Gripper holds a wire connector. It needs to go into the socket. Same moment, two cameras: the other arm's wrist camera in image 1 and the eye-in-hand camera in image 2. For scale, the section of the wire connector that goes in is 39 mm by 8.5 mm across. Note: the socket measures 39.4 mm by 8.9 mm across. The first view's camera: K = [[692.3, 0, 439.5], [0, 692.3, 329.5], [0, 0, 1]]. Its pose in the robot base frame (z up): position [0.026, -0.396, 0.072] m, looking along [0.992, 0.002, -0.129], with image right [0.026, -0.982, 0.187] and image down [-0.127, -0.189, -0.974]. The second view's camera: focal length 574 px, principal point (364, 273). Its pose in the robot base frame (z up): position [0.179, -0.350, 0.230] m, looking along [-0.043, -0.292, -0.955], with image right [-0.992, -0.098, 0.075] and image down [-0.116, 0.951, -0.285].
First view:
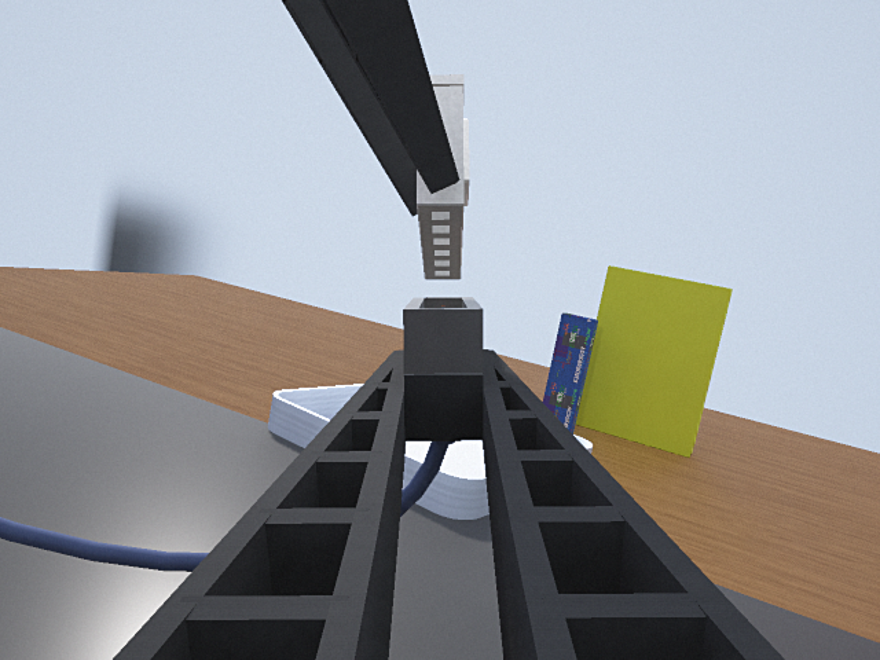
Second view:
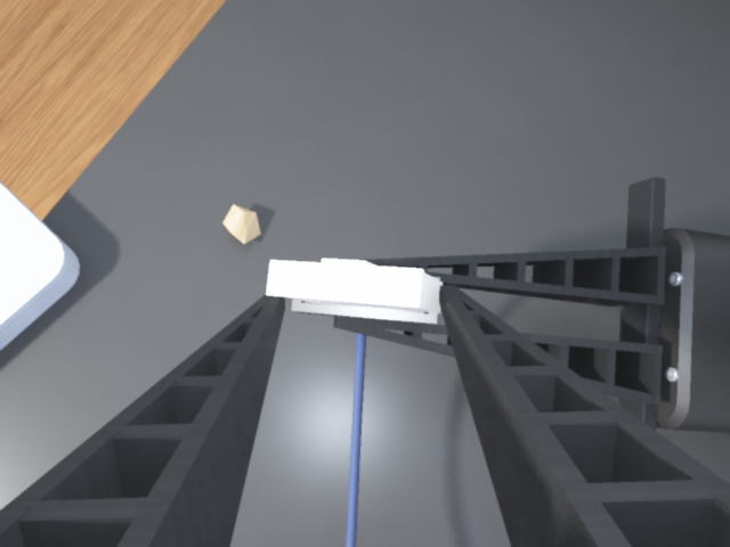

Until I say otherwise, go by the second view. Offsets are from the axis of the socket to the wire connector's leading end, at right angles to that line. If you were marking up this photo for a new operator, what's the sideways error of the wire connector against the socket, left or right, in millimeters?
Right, 2 mm
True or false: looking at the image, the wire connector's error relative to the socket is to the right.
True
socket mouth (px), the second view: (366, 294)
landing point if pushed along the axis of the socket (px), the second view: (373, 295)
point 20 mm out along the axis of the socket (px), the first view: (442, 206)
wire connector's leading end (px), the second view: (375, 293)
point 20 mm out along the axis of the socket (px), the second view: (367, 289)
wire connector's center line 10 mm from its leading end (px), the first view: (441, 203)
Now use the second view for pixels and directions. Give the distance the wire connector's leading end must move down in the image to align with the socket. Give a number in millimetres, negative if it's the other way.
0
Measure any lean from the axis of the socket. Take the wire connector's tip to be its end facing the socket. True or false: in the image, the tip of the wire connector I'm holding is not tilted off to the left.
True
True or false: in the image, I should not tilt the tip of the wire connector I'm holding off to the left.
False
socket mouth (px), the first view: (443, 302)
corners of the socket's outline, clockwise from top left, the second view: (303, 273), (430, 285), (428, 314), (301, 302)
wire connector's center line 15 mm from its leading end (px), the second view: (356, 287)
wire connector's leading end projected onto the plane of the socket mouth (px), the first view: (442, 302)
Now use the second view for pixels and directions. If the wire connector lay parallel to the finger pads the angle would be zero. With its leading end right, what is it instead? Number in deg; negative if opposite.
20.0
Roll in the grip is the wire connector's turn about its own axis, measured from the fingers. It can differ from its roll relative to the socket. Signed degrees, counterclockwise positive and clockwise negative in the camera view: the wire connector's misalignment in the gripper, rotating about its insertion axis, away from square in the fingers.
-7.9°
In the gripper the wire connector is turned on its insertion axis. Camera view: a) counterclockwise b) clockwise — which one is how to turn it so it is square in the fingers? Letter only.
a
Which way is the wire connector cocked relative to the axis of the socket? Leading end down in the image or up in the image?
down
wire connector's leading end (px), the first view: (441, 247)
